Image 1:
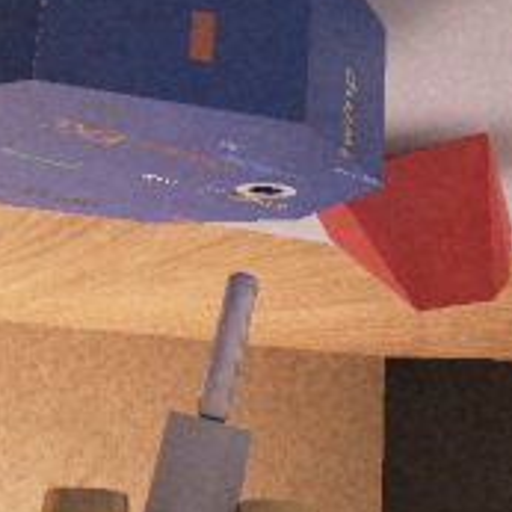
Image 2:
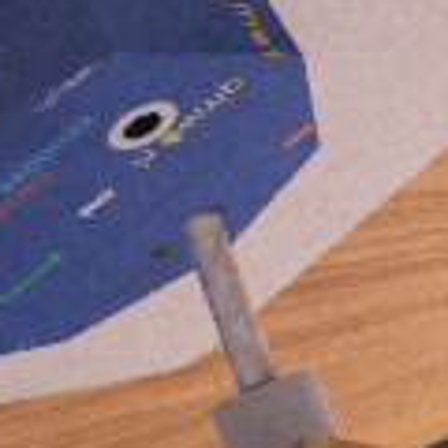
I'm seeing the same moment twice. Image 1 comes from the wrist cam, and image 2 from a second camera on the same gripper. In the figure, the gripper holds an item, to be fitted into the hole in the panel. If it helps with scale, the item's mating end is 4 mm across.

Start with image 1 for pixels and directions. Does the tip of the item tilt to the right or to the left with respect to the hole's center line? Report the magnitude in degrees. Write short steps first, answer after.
Tip at (245, 275)
20 mm back along its center line: (207, 437)
If it were straight, that would be at (234, 442)
The difference has a component of 27.7 px to the left
At about 8.45 px/mm, that's 27.7 / 8.45 = 3.3 mm
Its back end leans asin(3.3 / 20) = 9° that way, so its tip points to the right
Answer: 9° right

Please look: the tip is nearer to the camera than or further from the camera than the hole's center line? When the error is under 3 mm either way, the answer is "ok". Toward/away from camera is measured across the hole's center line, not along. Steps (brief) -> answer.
Image 1: tip at (245, 275), hole at (265, 190)
Image 2: tip at (197, 216), hole at (142, 126)
Let g be the gap along the axis, d the offset away from image 1's camera, and s the offset to the right in image 1
s ≈ -2.0 mm
In image 1 it looks 10.7 mm out along the axis: 0.97 g + 0.23 d = 10.7
In image 2 it looks 0.5 mm across the axis (right is positive): 0.91 d + 0.42 s = 0.5
Solving: g = 10.7 mm, d = 1.5 mm
Answer: ok

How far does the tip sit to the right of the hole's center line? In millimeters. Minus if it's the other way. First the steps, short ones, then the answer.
Tip at (245, 275), hole at (265, 190)
Gap along the axis ≈ 10.7 mm
Pushed straight in, it lands at (250, 191)
Its miss has a component of 15.7 px to the left
Scale that way ≈ 7.95 px/mm
Offset = 15.7 / 7.95 = 2.0 mm
Answer: -2.0

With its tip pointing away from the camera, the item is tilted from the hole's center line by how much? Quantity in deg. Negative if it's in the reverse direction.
4
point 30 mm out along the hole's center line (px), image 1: (251, 438)
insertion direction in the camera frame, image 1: [0.08, -0.97, 0.21]
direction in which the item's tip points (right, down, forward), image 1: [0.25, -0.93, 0.26]
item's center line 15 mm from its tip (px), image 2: (250, 360)
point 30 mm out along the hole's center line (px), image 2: (282, 386)
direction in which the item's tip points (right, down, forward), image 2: [-0.37, -0.87, 0.32]
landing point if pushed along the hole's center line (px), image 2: (152, 133)

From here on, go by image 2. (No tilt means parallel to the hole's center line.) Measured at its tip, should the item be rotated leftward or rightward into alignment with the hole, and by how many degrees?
Leftward, 8°

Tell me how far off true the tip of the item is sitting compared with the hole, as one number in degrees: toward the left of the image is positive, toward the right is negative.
-8°
